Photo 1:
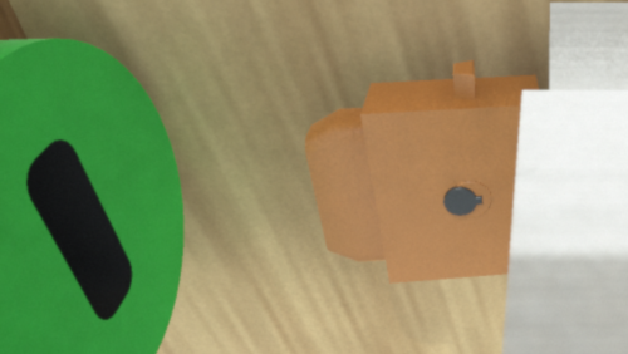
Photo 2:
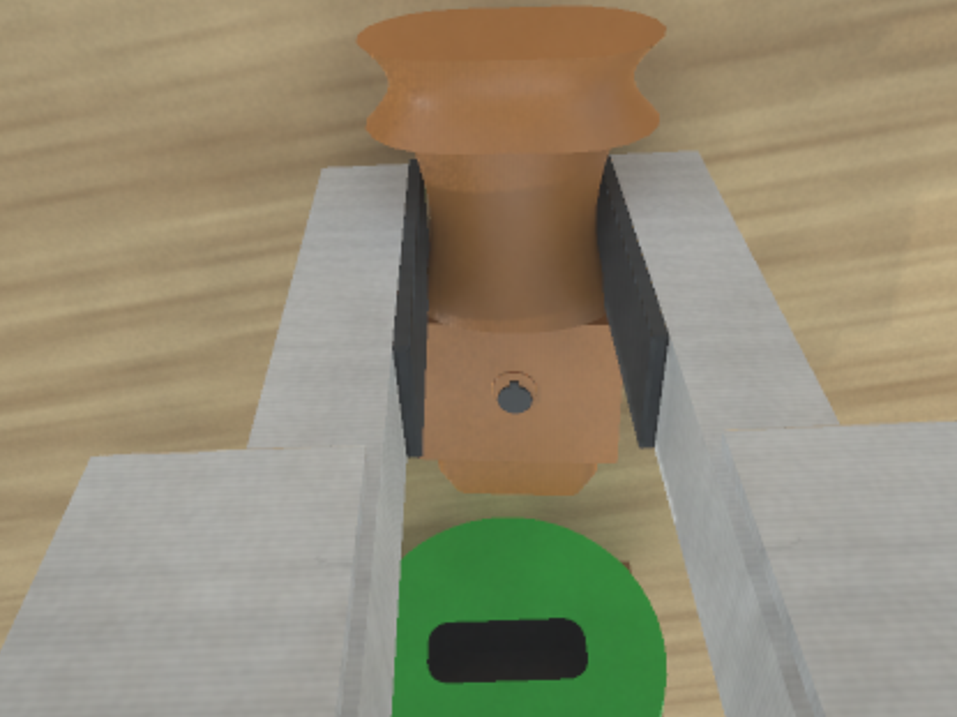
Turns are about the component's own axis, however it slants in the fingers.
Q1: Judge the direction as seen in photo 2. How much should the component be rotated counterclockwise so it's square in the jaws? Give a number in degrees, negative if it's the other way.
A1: 5
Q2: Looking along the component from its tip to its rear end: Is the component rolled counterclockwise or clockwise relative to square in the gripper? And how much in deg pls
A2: Counterclockwise, 5°
